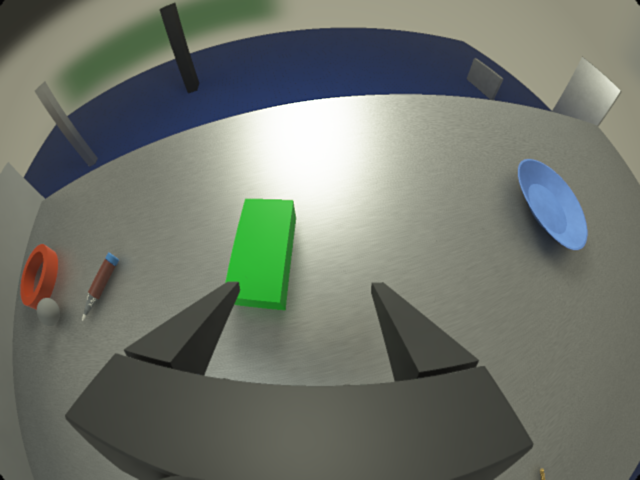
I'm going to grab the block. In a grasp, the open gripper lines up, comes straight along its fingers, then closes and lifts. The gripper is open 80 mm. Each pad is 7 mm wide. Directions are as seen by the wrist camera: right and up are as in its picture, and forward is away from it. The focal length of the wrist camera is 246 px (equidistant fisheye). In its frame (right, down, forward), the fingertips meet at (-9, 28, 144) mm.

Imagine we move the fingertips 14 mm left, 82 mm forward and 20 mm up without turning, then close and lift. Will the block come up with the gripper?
No
